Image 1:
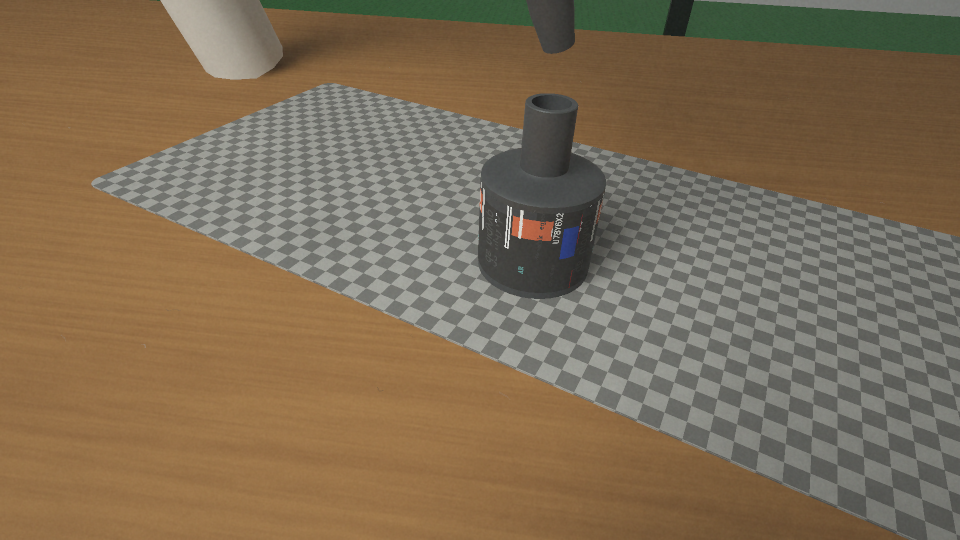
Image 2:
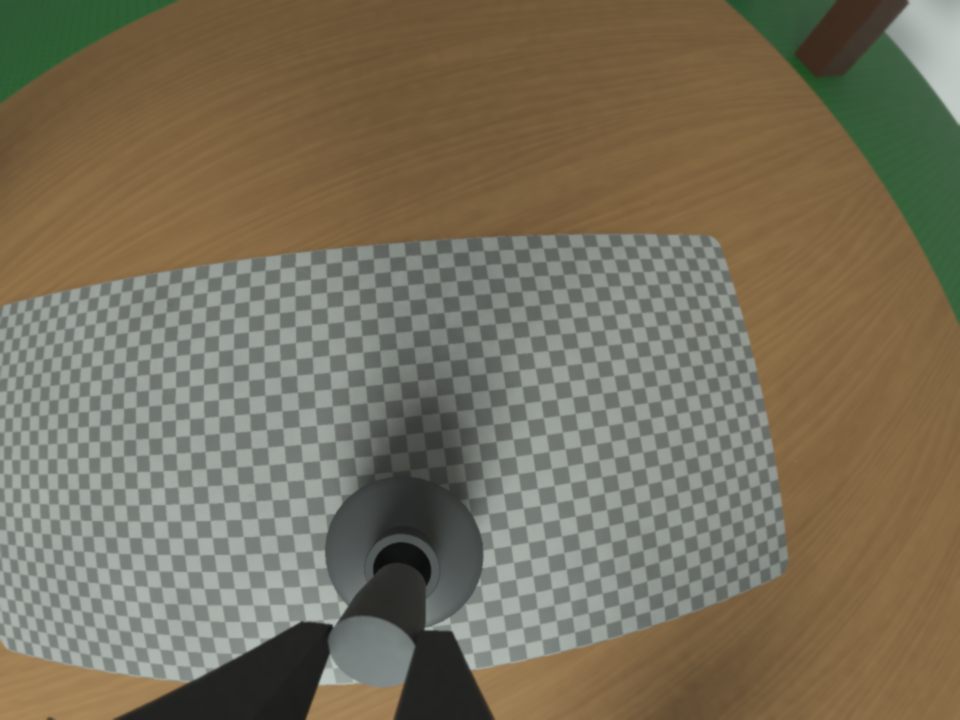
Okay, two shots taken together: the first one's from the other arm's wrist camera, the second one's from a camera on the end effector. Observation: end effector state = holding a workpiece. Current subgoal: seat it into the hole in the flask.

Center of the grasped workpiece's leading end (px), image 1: (558, 45)
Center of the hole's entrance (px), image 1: (551, 102)
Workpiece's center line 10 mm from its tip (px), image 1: (554, 20)
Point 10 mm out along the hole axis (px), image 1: (554, 78)
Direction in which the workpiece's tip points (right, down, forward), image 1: [0.29, 0.65, 0.70]
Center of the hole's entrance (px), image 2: (402, 570)
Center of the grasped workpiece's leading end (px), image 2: (400, 585)
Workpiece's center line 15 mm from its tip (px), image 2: (387, 617)
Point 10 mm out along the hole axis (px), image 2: (401, 576)
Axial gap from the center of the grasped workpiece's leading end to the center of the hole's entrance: 23.5 mm
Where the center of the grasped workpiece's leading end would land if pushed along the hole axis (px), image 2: (402, 570)
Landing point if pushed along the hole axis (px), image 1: (551, 102)

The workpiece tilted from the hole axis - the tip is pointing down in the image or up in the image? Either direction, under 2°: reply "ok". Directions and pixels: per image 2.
Up

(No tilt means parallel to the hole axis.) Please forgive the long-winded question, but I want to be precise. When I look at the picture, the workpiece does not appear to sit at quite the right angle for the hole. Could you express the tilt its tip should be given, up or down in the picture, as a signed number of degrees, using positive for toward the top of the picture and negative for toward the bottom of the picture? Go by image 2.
-18°

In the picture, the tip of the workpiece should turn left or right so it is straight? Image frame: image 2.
left

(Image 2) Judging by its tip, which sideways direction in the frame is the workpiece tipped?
Right

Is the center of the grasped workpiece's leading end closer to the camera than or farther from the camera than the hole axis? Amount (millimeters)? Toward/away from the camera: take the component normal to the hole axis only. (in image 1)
0.1 mm closer
